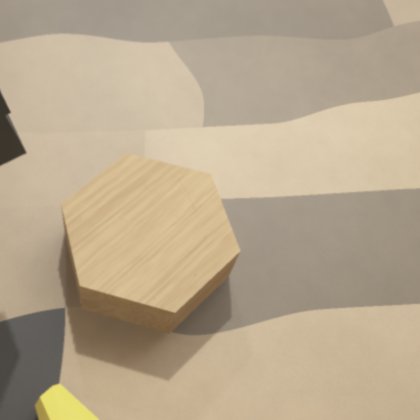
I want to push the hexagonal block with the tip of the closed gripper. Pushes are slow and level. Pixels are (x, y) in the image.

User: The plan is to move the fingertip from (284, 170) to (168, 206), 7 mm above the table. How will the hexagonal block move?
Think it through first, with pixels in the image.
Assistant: In the image, it goes mostly left.
The center of mass is at (147, 240). Projected to the push's height, it's at (146, 245).
The push's line passes above the center of mass.
Pushing left, above the center of mass, turns it counterclockwise.
Answer: It slides, and turns counterclockwise by about 15° (seen from above).
